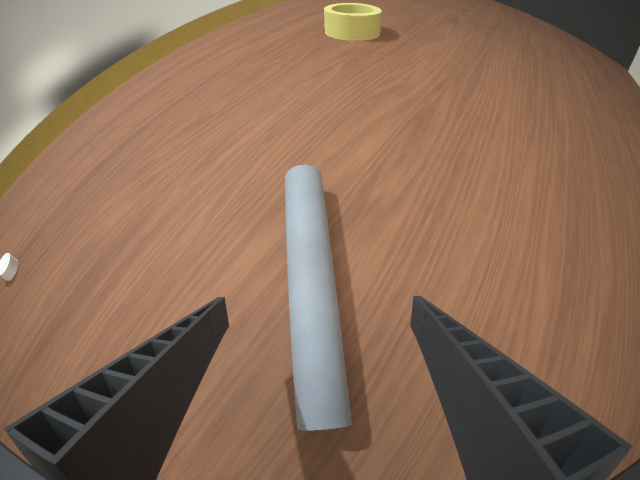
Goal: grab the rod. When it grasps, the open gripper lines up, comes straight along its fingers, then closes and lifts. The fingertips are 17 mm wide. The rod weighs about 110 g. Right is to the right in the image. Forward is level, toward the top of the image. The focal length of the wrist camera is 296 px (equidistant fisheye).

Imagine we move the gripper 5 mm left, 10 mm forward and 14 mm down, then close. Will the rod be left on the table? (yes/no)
yes

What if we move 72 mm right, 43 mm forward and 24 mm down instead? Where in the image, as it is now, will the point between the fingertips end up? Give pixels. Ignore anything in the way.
(433, 255)
